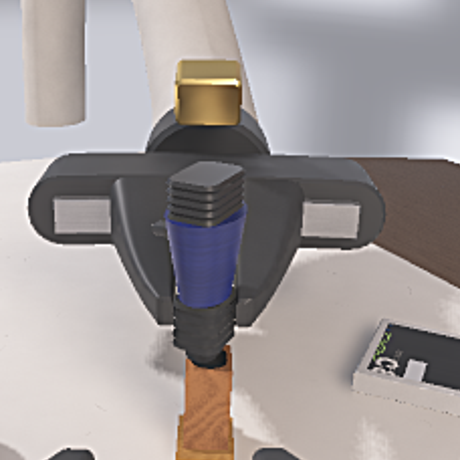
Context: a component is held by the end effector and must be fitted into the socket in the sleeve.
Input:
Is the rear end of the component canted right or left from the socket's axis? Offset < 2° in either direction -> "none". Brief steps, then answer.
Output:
Tip at (204, 352)
50 mm back along its center line: (206, 211)
If it were straight, that would be at (210, 205)
The difference has a component of 3.2 px left
At about 3.31 px/mm, that's 3.2 / 3.31 = 1.0 mm
Its rear end leans asin(1.0 / 50) = 1° that way, so its tip points right
So: none
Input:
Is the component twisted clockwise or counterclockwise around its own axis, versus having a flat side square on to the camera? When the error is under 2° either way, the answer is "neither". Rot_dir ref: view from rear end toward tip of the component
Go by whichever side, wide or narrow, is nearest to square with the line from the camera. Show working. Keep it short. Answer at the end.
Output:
Across its tip, its midline runs from (191, 348) to (217, 355)
Square to the camera, that would run from (189, 351) to (218, 352)
So it's rolled about 27° clockwise
So: Clockwise
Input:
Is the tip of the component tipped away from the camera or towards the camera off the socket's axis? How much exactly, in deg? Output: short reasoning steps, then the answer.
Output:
If it were straight, the component would be seen about 64° from end-on
It's seen about 57° from end-on
Its rear end leans 64 - 57 = 7° towards the camera, so its tip points away from the camera
So: Away, 7°
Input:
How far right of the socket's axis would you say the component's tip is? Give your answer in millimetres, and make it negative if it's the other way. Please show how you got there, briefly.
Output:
Tip at (204, 352), socket at (209, 357)
Gap along the axis ≈ 1.3 mm
Pushed straight in, it lands at (204, 355)
Its miss has a component of 5.1 px left
Scale that way ≈ 2.99 px/mm
Offset = 5.1 / 2.99 = 1.7 mm
So: -1.7
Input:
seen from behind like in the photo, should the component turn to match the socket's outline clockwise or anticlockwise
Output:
anticlockwise
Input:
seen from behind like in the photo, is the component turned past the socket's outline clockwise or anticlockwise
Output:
clockwise
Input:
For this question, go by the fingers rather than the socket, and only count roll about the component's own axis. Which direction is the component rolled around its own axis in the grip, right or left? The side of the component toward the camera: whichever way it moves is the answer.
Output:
Left
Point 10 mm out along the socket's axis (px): (210, 329)
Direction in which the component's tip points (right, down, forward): [0.00, 0.83, 0.56]
